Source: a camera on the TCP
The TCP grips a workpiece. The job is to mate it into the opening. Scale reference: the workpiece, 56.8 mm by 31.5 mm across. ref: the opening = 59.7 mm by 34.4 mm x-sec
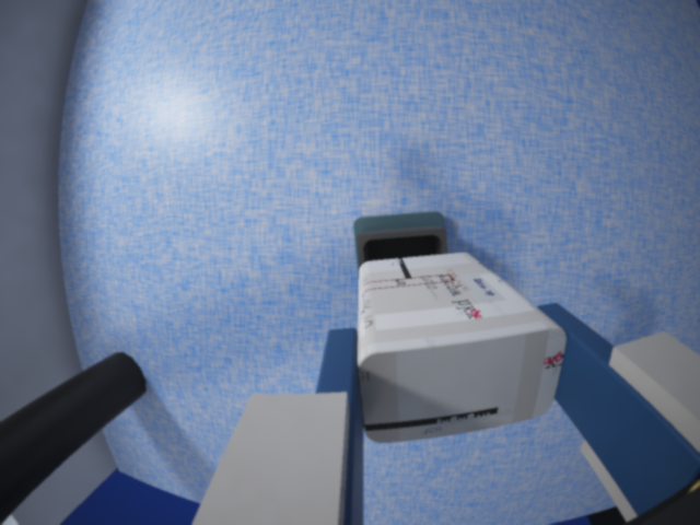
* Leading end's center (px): (418, 287)
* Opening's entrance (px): (403, 259)
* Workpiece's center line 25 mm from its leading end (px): (428, 307)
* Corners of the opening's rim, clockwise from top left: (362, 240), (441, 234), (443, 279), (366, 284)
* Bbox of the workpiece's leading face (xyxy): [357, 251, 473, 322]
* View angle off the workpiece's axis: 22°
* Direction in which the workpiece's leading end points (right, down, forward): [0.03, -0.26, 0.97]
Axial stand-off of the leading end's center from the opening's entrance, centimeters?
Unclear when looking along the axis: roughly 7.30 to 9.90 cm. A side view would settle it.
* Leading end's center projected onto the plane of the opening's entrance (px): (409, 260)
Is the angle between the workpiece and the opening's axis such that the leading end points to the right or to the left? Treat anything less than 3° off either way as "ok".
Left
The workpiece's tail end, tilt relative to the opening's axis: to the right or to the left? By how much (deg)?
5° right
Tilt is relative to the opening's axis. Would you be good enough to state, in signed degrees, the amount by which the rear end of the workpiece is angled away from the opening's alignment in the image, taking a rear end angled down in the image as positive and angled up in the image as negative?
+6°
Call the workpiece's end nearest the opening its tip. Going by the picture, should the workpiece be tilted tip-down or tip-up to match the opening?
tip-down
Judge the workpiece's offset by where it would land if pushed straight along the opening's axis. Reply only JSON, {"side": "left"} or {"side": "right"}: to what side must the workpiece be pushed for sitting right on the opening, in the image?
{"side": "left"}
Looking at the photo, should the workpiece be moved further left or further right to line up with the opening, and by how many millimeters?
Further left, 4.3 mm
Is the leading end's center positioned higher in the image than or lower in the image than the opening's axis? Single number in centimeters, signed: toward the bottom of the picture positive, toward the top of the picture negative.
+0.02
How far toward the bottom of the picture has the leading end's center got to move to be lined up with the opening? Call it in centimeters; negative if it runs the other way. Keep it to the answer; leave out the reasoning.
-0.02
